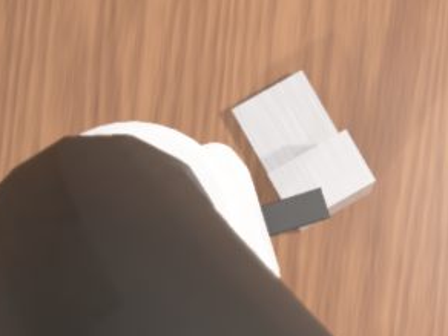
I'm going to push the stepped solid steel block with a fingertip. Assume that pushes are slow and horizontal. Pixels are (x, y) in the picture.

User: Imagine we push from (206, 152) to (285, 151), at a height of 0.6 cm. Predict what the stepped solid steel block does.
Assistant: It slides, and turns clockwise by about 25° (seen from above).
